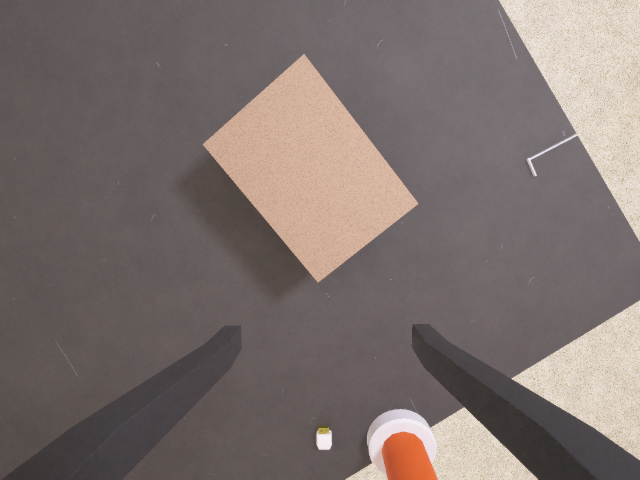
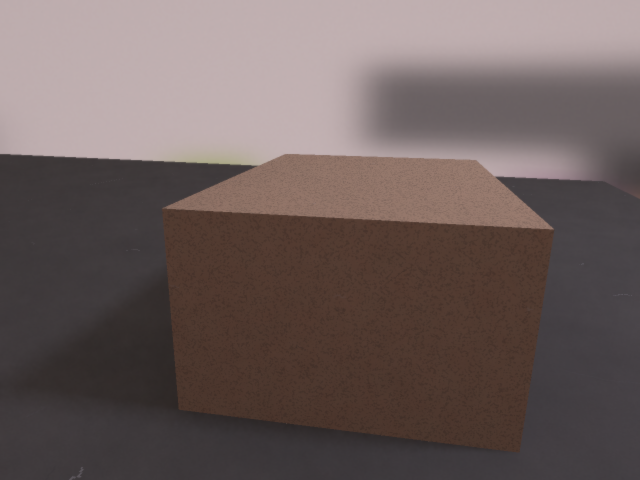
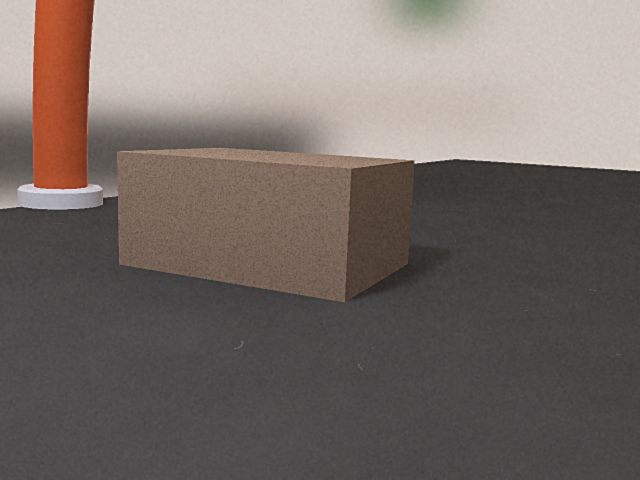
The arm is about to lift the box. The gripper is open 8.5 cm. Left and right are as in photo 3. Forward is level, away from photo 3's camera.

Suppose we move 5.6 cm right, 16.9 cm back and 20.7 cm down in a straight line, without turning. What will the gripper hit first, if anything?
The box
